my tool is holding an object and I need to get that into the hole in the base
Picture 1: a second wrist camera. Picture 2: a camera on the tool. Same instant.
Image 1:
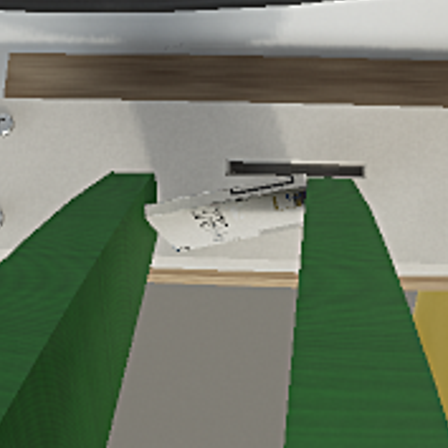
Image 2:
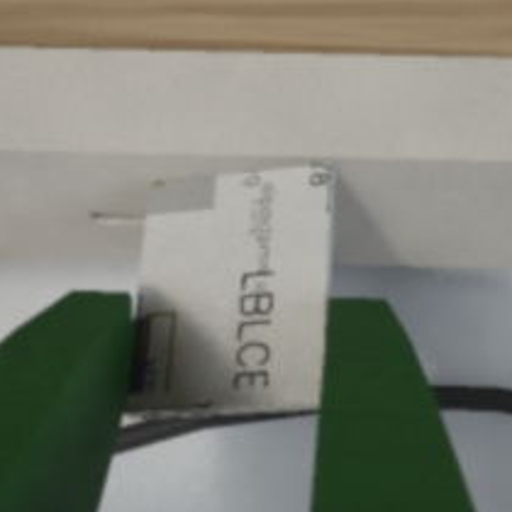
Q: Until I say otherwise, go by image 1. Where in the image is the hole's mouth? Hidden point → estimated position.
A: [295, 169]
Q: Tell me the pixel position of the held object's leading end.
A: [242, 233]
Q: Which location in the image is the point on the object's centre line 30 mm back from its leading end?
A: [226, 198]
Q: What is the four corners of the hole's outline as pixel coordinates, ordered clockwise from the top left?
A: [228, 160], [363, 164], [363, 177], [228, 173]
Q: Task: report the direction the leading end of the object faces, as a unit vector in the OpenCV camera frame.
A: [0.00, 0.25, 0.97]
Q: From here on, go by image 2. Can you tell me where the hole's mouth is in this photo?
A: [182, 219]
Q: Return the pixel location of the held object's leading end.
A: [241, 176]
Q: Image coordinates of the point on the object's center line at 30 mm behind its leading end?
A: [224, 395]
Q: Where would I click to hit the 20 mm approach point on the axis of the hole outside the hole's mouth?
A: [169, 354]
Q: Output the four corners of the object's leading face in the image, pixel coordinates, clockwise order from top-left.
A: [150, 180], [331, 162], [334, 171], [156, 188]
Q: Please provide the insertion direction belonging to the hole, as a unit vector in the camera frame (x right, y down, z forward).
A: [0.02, -0.89, 0.46]
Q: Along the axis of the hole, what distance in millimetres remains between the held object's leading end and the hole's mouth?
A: 0.2 mm
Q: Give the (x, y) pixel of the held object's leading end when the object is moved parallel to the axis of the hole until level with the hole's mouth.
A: [241, 174]
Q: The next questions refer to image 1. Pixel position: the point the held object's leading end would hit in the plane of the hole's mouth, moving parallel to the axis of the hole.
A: [242, 233]
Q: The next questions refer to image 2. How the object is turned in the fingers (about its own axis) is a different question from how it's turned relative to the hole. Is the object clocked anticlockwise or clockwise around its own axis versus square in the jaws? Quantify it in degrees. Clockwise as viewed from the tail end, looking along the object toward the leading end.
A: Anticlockwise, 13 deg
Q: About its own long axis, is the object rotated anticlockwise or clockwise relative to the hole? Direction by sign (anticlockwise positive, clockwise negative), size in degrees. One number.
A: 13
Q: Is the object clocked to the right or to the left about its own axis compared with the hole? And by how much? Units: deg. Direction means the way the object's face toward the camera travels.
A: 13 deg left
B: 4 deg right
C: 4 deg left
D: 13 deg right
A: A
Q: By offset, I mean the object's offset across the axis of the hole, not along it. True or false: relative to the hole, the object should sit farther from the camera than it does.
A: True
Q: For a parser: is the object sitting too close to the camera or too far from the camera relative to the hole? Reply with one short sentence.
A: It is too close to the camera.
